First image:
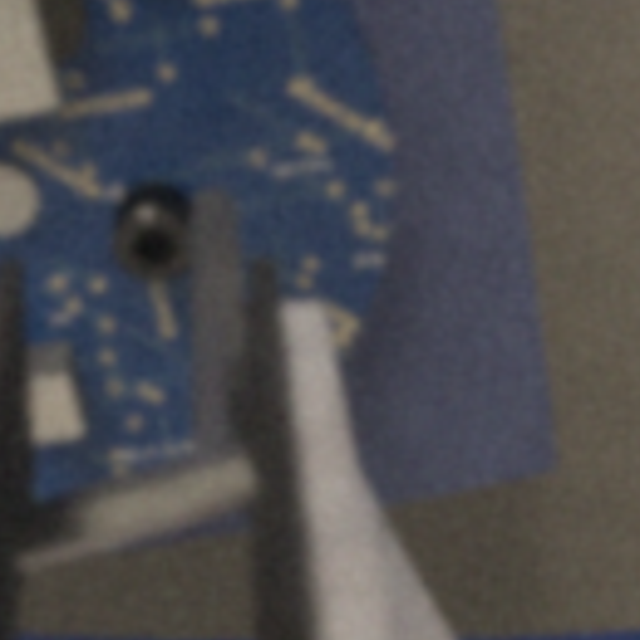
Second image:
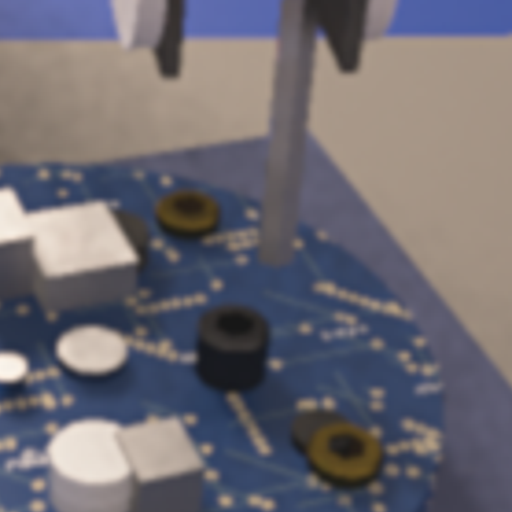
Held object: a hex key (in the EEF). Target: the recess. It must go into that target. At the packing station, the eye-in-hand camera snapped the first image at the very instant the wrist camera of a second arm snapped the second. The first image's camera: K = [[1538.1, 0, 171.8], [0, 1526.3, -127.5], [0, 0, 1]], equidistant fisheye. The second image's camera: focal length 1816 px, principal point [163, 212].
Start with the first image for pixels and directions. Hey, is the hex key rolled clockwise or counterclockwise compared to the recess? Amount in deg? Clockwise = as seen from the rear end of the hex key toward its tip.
Hard to tell from this view: somewhere between 8° clockwise and 20° counterclockwise. A closer look or another angle would help.
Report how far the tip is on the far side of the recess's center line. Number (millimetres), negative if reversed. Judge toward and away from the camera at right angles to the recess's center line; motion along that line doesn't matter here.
-5.5
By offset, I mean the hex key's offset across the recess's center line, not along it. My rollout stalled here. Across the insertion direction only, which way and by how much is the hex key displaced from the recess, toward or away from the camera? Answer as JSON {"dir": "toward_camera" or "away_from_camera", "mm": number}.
{"dir": "toward_camera", "mm": 5.5}
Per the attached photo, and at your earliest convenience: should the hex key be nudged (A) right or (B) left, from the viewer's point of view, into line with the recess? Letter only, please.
B
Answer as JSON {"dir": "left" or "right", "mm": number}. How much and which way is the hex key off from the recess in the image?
{"dir": "right", "mm": 4.7}
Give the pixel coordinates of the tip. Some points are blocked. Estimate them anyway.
[213, 205]
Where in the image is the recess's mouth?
[153, 248]
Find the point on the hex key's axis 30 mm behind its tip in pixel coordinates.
[221, 416]
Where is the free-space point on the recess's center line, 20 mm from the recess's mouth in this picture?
[149, 382]
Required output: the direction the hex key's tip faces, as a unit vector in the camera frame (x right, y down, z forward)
[0.01, -0.22, 0.97]
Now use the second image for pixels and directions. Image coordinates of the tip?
[275, 257]
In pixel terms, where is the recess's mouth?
[234, 323]
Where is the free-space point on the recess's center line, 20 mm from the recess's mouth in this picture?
[252, 142]
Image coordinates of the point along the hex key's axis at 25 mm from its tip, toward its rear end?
[298, 23]
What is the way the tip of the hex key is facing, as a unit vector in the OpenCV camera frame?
[-0.05, 0.83, 0.56]
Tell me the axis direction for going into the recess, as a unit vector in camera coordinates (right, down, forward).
[-0.05, 0.82, 0.57]
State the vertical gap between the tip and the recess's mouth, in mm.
3.3 mm
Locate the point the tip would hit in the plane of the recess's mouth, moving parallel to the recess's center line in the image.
[272, 285]
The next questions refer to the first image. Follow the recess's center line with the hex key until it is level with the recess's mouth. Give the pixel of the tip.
[212, 187]
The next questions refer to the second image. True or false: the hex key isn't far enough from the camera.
False
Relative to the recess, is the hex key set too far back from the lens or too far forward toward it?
Too far back from the lens, 6.6 mm.
